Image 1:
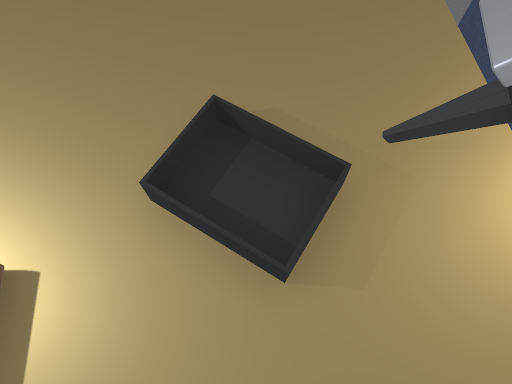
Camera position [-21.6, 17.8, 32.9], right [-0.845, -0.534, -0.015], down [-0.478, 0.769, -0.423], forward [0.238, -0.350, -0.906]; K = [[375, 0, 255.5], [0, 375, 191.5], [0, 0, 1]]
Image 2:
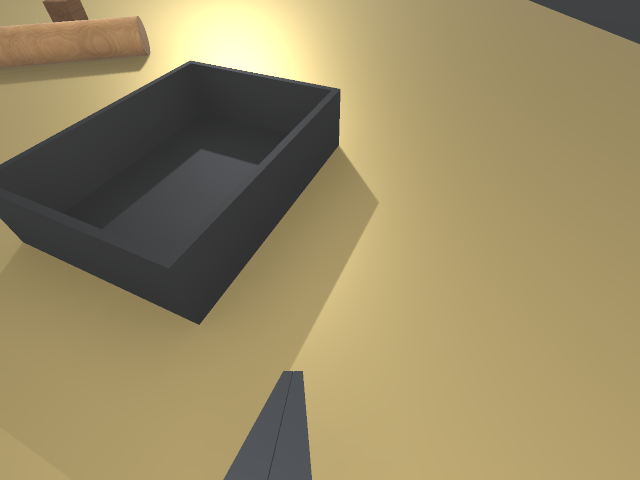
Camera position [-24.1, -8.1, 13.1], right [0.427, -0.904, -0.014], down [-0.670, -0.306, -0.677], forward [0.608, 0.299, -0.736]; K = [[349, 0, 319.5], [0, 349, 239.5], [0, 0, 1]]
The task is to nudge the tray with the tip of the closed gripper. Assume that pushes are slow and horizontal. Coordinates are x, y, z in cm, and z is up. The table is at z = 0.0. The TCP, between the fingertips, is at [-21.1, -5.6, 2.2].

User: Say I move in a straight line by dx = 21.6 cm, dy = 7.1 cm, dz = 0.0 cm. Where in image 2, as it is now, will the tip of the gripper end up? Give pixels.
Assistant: [347, 78]

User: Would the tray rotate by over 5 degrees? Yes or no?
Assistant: No

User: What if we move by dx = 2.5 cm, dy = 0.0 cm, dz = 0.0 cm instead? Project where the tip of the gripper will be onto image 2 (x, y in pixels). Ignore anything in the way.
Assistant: [327, 324]

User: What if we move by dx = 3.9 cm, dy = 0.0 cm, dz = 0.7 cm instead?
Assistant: [343, 284]
